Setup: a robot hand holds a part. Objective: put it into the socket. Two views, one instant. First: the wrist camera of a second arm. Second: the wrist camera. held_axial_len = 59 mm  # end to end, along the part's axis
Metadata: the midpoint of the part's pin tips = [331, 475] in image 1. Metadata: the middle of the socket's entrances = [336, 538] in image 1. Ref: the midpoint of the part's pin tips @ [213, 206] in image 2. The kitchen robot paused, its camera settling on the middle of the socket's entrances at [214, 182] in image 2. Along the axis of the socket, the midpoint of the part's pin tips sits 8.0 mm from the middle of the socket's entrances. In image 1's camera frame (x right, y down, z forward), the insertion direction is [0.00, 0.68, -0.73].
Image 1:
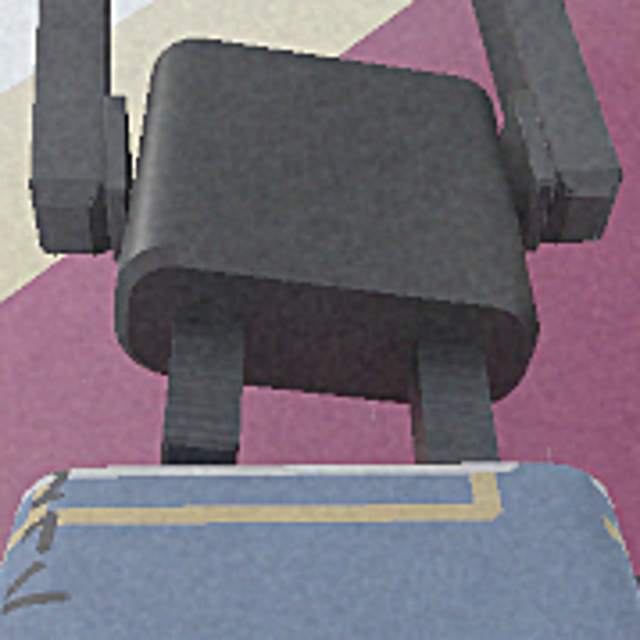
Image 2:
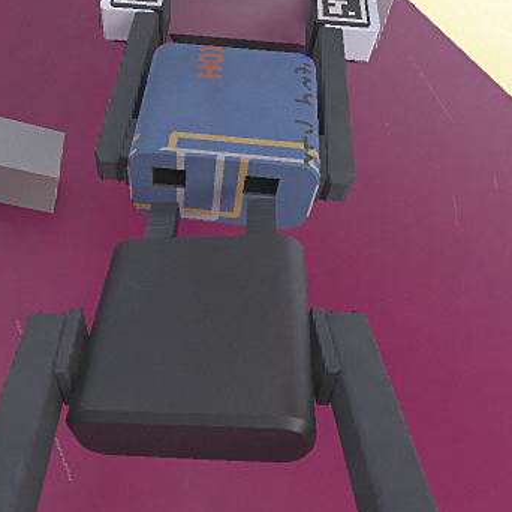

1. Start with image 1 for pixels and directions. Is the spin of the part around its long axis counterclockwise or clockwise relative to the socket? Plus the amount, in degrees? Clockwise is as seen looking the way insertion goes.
Counterclockwise, 9°

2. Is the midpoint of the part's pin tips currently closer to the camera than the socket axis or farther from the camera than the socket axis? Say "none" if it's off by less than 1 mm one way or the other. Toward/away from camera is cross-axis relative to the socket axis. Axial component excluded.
none

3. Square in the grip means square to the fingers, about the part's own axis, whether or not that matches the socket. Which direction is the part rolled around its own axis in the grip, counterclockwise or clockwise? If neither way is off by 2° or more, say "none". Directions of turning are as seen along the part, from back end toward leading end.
Counterclockwise

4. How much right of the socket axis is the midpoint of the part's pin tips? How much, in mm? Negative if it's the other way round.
0

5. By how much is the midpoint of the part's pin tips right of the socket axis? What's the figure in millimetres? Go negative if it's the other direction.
0

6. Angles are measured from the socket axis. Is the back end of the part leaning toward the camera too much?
Yes

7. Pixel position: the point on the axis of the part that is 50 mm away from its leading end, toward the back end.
[323, 155]

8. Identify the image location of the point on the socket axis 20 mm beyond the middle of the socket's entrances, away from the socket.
[331, 398]

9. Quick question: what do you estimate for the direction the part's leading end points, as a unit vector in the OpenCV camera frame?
[0.00, 0.78, -0.63]

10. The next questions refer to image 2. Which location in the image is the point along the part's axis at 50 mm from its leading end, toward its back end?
[192, 394]

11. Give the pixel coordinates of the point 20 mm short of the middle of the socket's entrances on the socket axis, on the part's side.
[207, 247]

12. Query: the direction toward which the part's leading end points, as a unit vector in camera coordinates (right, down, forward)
[0.10, -0.79, 0.61]

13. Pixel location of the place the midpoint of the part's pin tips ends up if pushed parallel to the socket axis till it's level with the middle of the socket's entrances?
[215, 181]

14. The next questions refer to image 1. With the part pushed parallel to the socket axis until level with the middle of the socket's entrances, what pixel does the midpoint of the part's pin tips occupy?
[332, 536]

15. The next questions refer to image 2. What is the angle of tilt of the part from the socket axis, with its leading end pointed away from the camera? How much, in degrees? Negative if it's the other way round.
+8
